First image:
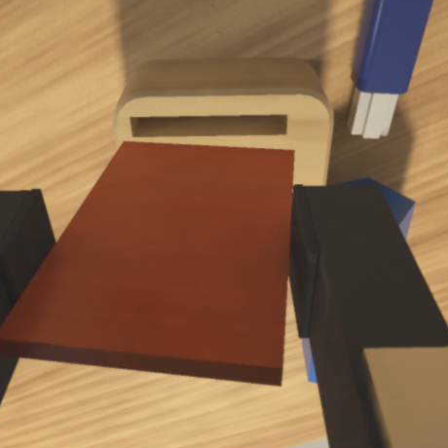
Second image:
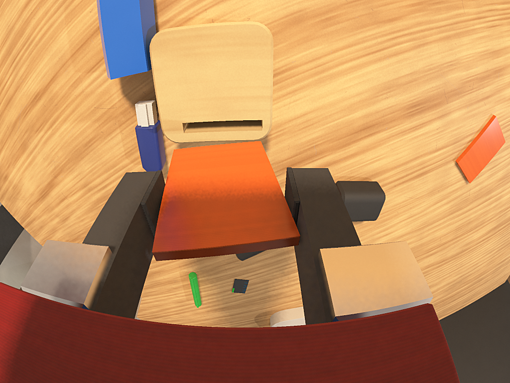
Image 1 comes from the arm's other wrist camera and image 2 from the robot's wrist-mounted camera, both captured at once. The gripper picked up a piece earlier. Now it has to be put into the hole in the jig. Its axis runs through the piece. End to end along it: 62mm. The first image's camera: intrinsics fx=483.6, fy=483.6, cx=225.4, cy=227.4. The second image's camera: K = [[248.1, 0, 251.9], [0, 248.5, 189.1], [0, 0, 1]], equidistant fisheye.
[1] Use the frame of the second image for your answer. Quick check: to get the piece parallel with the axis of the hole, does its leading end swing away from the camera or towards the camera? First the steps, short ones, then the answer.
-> Leading end at (217, 148)
50 mm back along its center line: (223, 221)
If it were straight, that would be at (200, 223)
The difference has a component of 5.7 px towards the camera
At about 2.28 px/mm, that's 5.7 / 2.28 = 2.5 mm
Its back end leans asin(2.5 / 50) = 3° that way, so its leading end points away from the camera
Answer: Towards

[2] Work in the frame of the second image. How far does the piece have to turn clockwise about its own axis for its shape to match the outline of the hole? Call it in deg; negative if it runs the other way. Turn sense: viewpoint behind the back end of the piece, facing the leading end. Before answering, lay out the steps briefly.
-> Across its leading end, its midline runs from (174, 153) to (260, 144)
Matched to the hole, that would run from (174, 153) to (260, 144)
So it's rolled about 0°
Answer: 0

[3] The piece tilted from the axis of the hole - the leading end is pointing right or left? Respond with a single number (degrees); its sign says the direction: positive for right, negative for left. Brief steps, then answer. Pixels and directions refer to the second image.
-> Leading end at (217, 148)
50 mm back along its center line: (223, 221)
If it were straight, that would be at (200, 223)
The difference has a component of 22.1 px right
At about 3.23 px/mm, that's 22.1 / 3.23 = 6.8 mm
Its back end leans asin(6.8 / 50) = 8° that way, so its leading end points left
Answer: -8

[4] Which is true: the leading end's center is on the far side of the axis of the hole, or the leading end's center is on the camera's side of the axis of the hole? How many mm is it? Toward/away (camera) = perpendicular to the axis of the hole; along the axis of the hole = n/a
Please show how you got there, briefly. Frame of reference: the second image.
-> The second image: leading end at (217, 148), hole at (221, 126)
The first image: leading end at (207, 152), hole at (209, 126)
Let g be the gap along the axis, d the offset away from the second image's camera, and s the offset to the right in the second image
s ≈ 0.6 mm
In the second image it looks 10.6 mm out along the axis: 0.39 g + 0.92 d - 0.01 s = 10.6
In the first image it looks 6.2 mm out along the axis: 0.42 g - 0.88 d - 0.2 s = 6.2
Solving: g = 20.8 mm, d = 2.7 mm
Answer: Far side, 2.7 mm
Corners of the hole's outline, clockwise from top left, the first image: (129, 116), (287, 114), (286, 134), (132, 137)
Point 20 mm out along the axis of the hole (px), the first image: (207, 161)
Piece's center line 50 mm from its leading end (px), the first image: (155, 302)
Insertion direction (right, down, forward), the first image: [-0.01, -0.60, 0.80]
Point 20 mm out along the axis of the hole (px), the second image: (217, 142)
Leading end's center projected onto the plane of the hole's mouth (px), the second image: (221, 131)
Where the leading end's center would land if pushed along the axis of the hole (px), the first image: (209, 116)
